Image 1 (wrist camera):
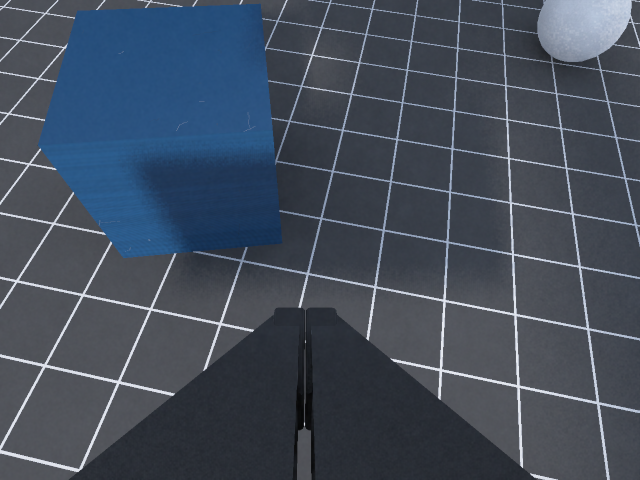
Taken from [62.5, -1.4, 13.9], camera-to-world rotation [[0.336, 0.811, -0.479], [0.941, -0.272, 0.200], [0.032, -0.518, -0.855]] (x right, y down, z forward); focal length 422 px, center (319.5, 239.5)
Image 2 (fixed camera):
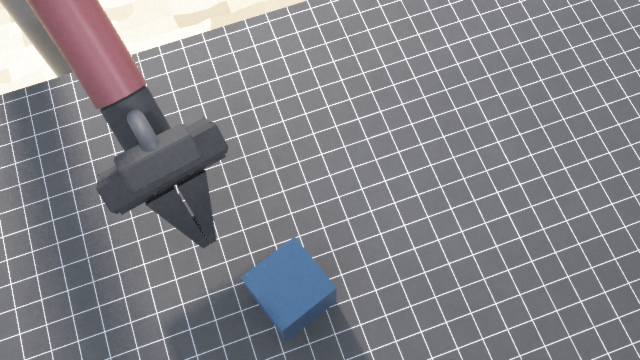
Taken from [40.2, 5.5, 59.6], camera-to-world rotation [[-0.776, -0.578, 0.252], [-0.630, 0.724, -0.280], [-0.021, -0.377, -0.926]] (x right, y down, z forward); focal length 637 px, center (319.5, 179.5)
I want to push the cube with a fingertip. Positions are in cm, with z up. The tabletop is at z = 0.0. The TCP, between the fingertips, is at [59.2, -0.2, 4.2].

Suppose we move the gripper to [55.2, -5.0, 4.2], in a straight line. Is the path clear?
Yes

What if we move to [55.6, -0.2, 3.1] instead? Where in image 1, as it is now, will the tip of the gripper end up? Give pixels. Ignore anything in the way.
[266, 228]

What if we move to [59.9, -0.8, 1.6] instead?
[294, 383]
